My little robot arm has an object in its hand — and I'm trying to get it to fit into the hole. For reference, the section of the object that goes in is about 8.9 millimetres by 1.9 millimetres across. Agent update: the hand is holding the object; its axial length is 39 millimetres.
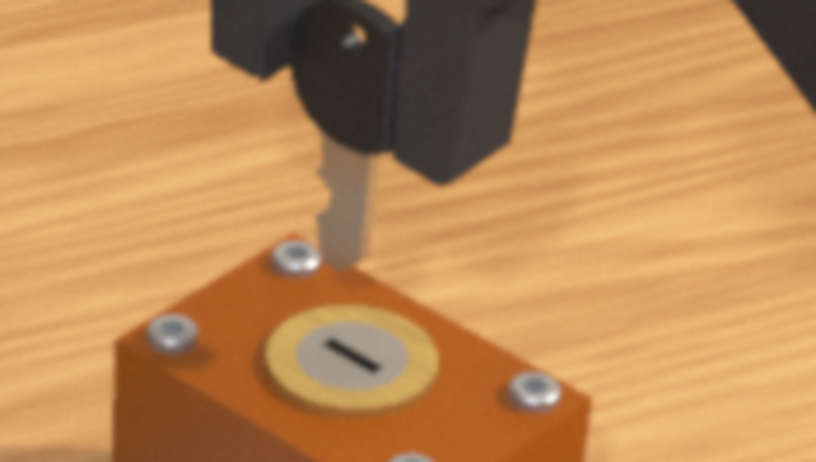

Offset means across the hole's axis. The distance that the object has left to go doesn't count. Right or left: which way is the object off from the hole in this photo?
It's off to the left.

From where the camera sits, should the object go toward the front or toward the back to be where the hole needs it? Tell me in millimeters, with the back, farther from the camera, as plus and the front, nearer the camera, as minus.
-2 mm

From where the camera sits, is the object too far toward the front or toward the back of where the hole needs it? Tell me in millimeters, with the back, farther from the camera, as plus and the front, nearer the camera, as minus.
+2 mm

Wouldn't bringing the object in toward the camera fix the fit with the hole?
Yes
